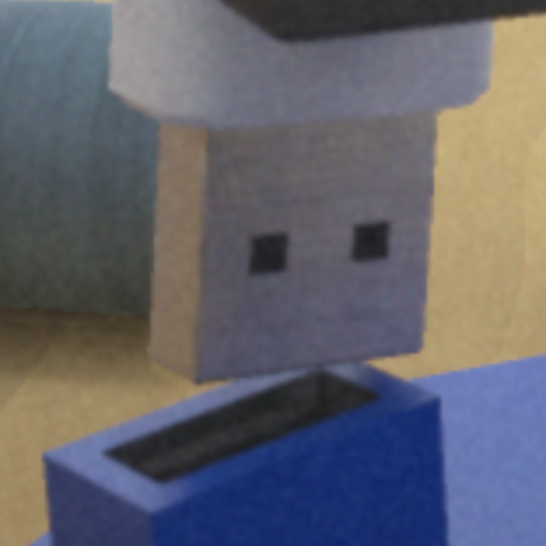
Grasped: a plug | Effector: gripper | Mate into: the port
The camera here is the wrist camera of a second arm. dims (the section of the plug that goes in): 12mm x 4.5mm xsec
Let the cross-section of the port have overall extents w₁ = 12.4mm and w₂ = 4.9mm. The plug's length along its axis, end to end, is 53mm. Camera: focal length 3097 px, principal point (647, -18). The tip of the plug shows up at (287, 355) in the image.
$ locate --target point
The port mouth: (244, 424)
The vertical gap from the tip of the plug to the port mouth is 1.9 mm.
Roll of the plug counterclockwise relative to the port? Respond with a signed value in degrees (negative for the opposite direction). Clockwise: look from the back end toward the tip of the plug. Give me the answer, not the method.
-6.8
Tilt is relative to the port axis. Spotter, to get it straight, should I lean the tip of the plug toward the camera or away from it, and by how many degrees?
Away from the camera, 5.5°
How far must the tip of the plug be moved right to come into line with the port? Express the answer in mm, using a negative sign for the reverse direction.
-2.2
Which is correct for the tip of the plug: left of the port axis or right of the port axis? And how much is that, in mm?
Right, 2.2 mm
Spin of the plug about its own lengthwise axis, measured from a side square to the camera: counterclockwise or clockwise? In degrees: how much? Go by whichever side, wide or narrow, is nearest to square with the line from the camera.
Counterclockwise, 31.1°
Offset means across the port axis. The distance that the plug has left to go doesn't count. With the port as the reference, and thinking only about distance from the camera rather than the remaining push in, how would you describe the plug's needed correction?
Closer to the camera
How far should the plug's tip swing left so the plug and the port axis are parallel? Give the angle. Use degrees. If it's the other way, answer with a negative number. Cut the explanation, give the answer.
-7.0
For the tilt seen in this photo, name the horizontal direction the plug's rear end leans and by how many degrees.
Right, 7.0°
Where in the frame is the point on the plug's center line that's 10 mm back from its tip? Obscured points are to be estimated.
(299, 142)
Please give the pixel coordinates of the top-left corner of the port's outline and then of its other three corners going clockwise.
(97, 452), (321, 367), (386, 396), (160, 486)
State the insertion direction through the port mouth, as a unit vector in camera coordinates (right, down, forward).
[0.03, 0.96, 0.29]
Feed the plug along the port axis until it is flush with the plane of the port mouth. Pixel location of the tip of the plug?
(290, 395)
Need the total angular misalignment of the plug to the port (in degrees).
8.9°
